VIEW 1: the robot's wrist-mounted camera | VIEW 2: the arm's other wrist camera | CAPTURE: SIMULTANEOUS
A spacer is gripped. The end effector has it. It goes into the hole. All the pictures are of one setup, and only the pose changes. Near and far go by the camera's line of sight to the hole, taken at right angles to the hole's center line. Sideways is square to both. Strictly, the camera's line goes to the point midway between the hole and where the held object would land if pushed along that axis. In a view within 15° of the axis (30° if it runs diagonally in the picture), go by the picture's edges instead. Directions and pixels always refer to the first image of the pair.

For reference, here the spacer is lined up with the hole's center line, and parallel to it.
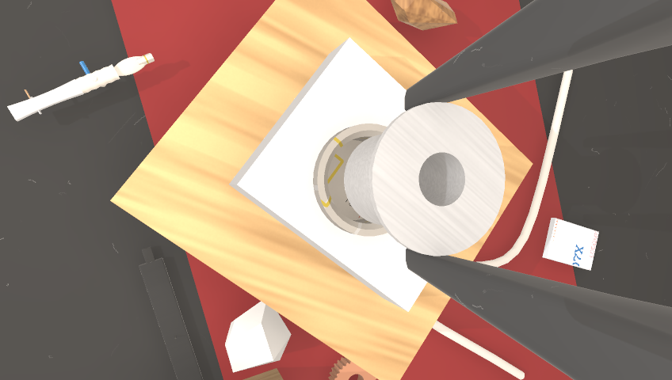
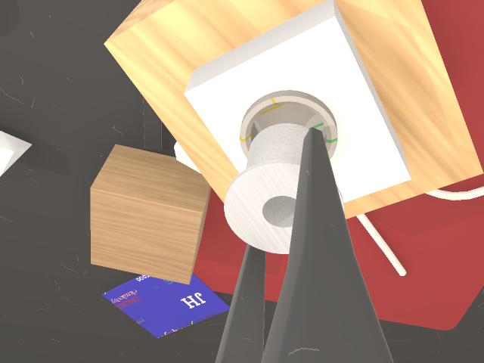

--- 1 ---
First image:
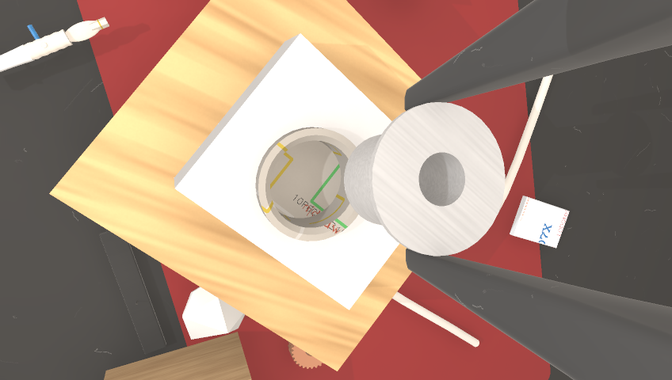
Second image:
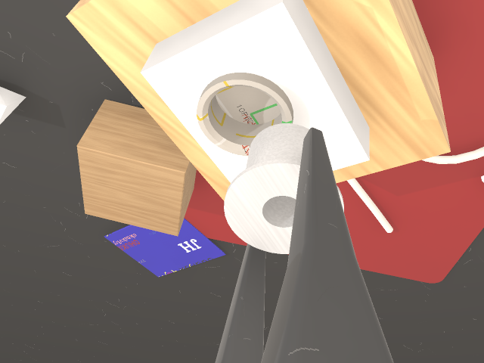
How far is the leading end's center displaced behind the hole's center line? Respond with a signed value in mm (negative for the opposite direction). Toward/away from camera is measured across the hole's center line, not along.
16.0

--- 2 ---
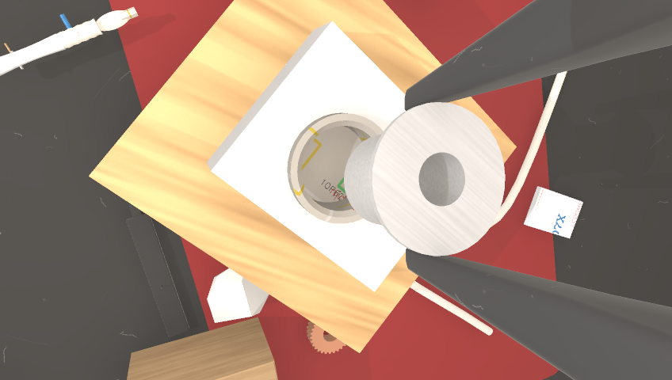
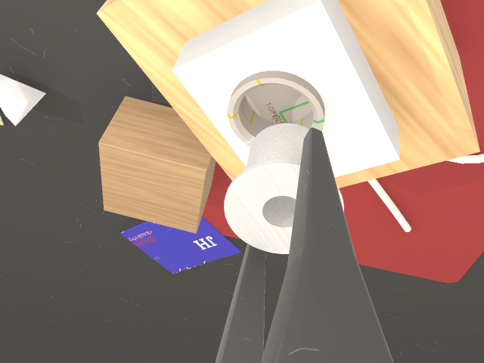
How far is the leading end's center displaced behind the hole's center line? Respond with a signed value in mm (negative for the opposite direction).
7.8

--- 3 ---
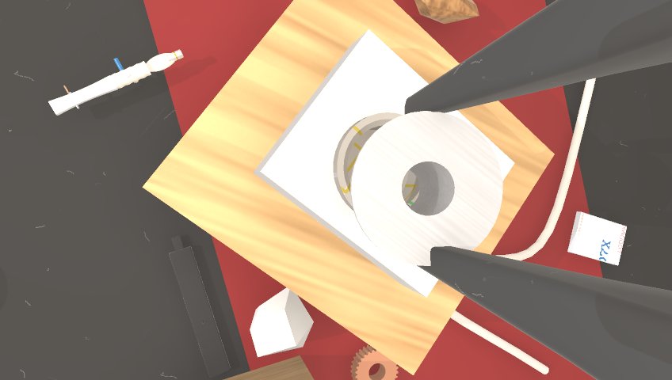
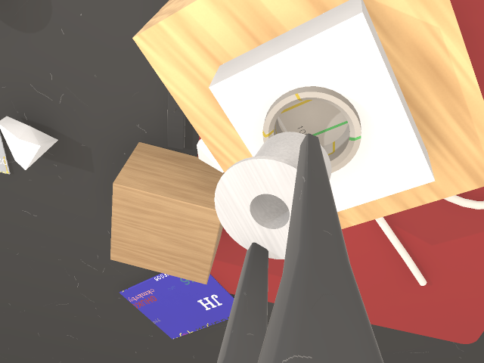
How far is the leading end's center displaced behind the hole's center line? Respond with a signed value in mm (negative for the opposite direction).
-3.2

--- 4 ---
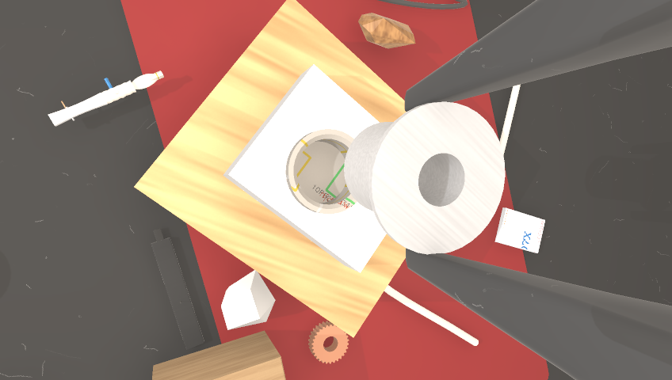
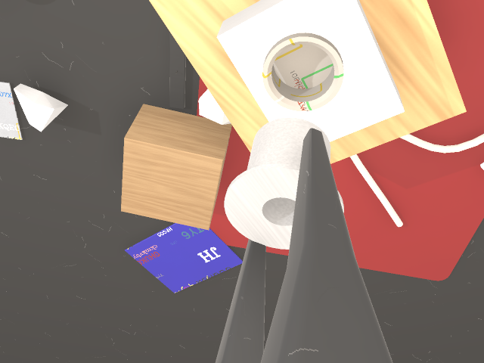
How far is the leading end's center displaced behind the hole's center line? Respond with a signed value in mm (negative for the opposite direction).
-3.8

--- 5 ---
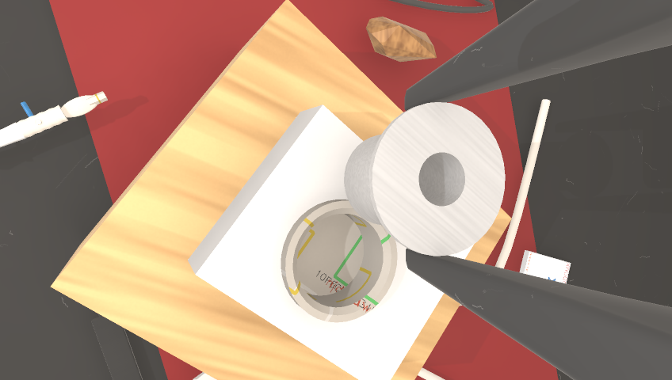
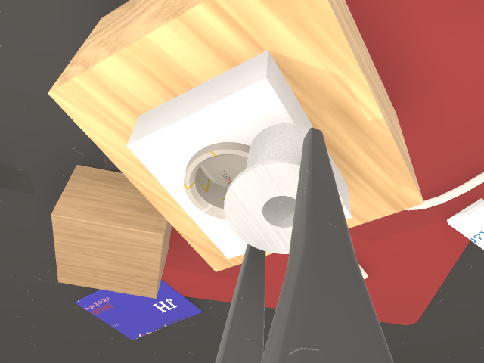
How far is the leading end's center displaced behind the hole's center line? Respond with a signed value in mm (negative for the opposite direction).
6.4
